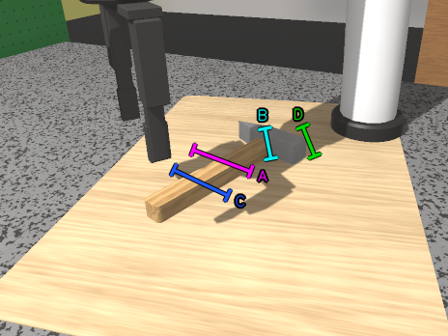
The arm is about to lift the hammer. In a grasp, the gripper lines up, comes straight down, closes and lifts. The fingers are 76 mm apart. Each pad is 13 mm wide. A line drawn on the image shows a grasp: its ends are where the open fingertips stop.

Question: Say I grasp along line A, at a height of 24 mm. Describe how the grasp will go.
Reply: The fingers miss it, and close on air.
